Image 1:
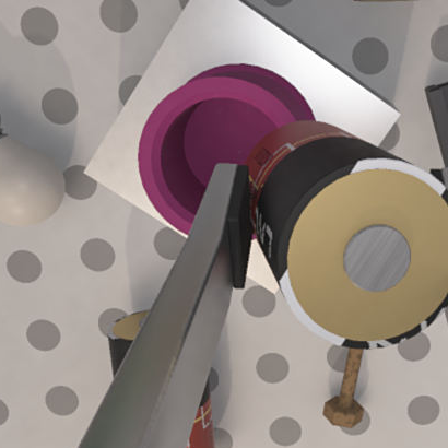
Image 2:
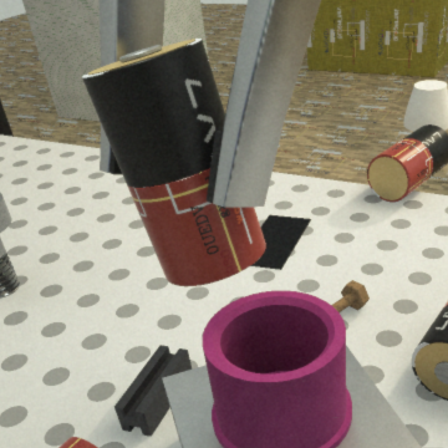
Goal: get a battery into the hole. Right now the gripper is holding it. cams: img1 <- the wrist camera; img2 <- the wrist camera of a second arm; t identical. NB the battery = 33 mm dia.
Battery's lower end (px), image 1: (307, 188)
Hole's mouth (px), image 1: (223, 163)
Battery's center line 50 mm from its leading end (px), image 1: (359, 240)
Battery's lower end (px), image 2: (216, 260)
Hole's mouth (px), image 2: (273, 332)
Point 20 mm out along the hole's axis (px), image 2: (268, 278)
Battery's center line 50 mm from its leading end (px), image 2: (157, 98)
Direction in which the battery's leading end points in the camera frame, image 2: [0.26, 0.83, 0.50]
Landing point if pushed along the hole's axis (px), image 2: (223, 305)
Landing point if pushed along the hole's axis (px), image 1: (310, 175)

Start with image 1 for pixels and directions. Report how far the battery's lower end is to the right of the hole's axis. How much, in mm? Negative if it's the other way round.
22.9

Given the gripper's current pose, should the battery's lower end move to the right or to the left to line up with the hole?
Left

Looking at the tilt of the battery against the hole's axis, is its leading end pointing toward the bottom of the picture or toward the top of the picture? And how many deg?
Down, 0.5°

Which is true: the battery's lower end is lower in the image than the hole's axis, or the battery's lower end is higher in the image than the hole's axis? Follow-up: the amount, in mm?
Lower, 3.3 mm

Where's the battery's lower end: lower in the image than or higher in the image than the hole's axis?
Lower
